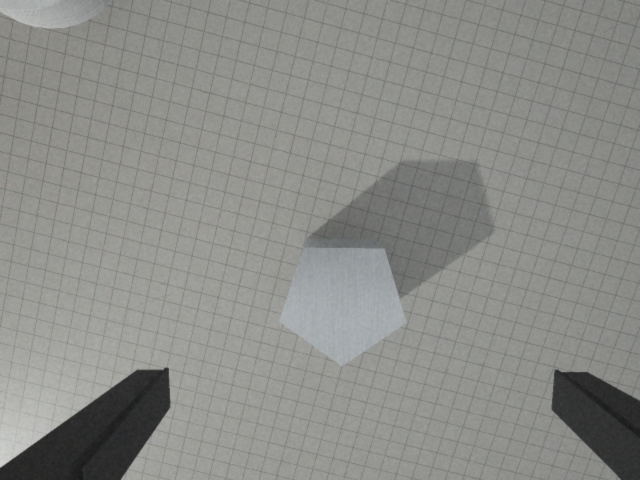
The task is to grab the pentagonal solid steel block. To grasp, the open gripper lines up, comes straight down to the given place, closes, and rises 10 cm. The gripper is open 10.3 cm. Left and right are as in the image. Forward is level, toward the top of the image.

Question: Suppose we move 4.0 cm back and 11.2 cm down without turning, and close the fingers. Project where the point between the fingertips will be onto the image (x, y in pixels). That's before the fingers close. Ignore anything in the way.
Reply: (341, 358)

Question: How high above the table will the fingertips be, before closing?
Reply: 1.6 cm

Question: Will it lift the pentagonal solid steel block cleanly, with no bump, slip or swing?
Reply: No.

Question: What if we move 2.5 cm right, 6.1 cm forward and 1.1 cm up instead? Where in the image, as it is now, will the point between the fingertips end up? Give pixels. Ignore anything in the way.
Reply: (481, 154)
